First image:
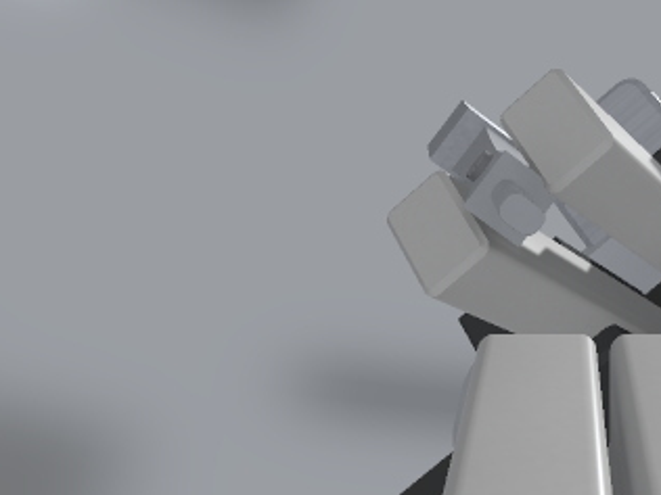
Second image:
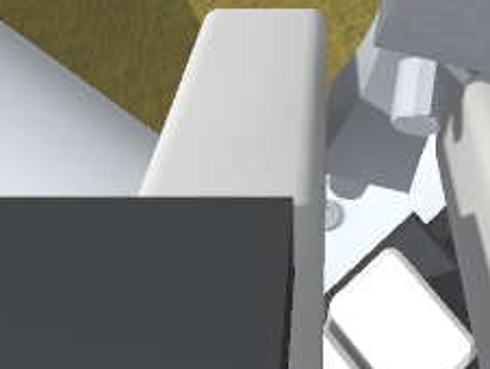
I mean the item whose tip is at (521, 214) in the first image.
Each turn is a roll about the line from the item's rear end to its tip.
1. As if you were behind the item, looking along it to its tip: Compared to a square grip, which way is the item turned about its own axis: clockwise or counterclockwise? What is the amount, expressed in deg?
10° clockwise
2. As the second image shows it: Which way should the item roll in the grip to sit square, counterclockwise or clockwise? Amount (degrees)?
10° counterclockwise
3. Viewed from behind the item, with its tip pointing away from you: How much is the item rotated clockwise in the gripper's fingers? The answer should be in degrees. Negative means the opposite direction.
+10
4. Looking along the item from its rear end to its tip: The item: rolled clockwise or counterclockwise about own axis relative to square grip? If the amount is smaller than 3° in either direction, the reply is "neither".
Clockwise
